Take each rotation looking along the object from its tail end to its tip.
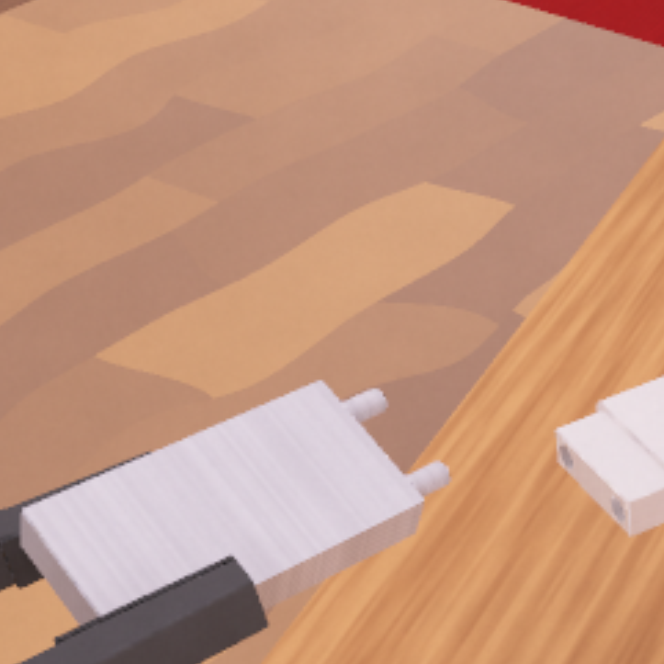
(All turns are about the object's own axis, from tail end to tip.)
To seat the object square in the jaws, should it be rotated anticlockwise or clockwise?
Anticlockwise
